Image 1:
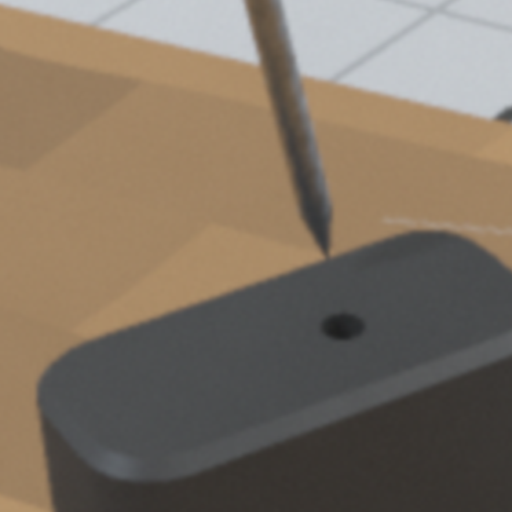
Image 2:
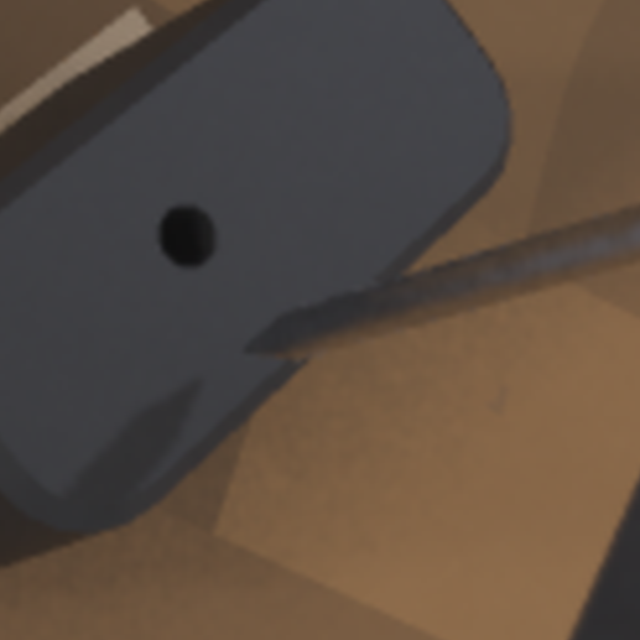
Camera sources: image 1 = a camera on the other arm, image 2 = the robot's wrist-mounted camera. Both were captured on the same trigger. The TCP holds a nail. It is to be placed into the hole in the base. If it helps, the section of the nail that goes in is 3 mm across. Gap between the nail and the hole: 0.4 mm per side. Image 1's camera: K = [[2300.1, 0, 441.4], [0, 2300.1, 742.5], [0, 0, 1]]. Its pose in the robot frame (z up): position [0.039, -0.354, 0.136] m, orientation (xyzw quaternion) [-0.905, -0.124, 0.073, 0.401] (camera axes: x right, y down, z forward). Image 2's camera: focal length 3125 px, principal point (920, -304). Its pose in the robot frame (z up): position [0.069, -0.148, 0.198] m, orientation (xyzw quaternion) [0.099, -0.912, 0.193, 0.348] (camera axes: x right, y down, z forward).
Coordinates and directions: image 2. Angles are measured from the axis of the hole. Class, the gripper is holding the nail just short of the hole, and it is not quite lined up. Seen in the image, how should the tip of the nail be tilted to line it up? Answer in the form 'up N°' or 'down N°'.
down 4°
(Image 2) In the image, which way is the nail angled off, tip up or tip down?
Tip up
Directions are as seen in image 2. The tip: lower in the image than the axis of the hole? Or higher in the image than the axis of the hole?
lower
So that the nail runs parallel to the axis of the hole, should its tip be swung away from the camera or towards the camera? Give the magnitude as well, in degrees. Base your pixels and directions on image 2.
away, 10 deg
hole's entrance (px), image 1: (342, 326)
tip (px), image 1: (327, 256)
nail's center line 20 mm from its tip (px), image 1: (273, 44)
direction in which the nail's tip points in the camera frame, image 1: [0.18, 0.71, 0.69]
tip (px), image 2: (245, 349)
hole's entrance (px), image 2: (187, 236)
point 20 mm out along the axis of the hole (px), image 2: (358, 154)
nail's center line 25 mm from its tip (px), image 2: (543, 261)
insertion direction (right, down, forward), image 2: [-0.63, 0.34, 0.69]
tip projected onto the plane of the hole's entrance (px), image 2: (228, 356)
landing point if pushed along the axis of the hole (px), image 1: (327, 276)
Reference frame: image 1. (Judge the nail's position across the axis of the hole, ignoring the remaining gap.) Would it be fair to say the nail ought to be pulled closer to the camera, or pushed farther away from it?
pulled
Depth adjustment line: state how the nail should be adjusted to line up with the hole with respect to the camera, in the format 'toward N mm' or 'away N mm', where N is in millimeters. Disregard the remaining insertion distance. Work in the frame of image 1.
toward 7.4 mm
